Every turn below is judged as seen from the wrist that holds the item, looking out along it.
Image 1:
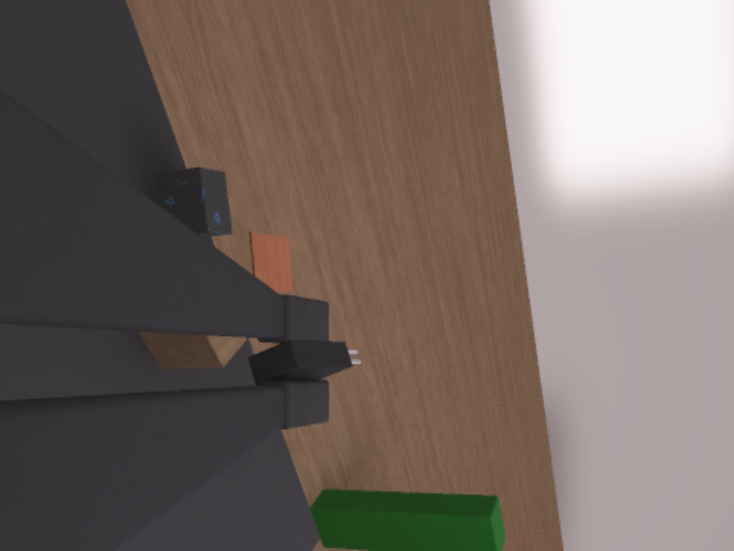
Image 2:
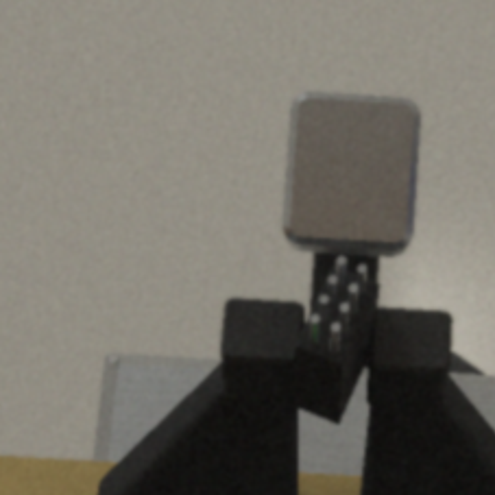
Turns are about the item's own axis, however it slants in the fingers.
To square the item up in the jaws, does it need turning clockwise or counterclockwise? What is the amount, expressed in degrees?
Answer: 19° clockwise
